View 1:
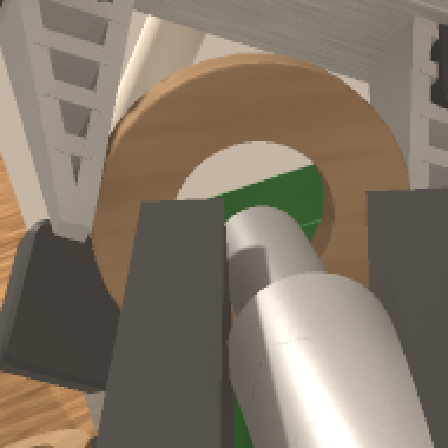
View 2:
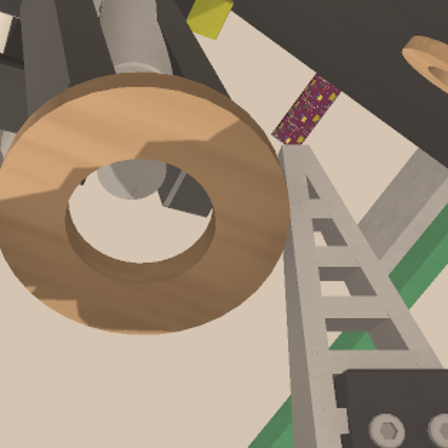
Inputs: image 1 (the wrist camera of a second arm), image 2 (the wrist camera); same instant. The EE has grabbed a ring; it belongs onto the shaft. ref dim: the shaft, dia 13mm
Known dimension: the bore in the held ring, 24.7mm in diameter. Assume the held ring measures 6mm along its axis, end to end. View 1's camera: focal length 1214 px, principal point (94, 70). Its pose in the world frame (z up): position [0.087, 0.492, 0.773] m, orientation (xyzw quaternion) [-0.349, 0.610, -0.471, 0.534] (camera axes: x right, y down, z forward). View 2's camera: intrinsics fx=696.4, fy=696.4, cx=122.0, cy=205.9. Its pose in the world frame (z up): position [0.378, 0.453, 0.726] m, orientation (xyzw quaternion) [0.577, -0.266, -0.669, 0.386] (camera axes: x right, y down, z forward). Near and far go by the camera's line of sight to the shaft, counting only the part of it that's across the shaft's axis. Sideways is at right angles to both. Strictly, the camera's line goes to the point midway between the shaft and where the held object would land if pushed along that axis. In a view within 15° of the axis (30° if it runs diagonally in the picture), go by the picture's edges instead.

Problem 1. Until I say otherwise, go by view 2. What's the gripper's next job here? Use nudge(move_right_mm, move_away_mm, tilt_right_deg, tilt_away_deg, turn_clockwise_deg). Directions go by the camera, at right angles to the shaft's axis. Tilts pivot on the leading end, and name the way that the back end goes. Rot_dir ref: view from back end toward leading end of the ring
nudge(-1.7, 0.0, 1, 0, 0)
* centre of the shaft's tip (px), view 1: (259, 249)
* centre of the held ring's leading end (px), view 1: (253, 220)
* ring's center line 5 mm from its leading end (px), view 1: (246, 207)
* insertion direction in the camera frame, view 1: [0.07, 0.26, -0.96]
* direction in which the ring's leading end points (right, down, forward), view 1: [0.09, 0.26, -0.96]
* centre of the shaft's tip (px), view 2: (131, 170)
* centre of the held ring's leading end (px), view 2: (140, 205)
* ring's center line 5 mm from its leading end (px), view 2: (140, 221)
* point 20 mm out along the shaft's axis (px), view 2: (130, 231)
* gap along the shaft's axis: 12.1 mm
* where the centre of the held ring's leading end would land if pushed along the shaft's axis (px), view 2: (140, 170)
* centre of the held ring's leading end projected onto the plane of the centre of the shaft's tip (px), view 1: (270, 252)

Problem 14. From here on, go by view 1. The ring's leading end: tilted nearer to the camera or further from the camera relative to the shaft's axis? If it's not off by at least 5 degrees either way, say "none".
none
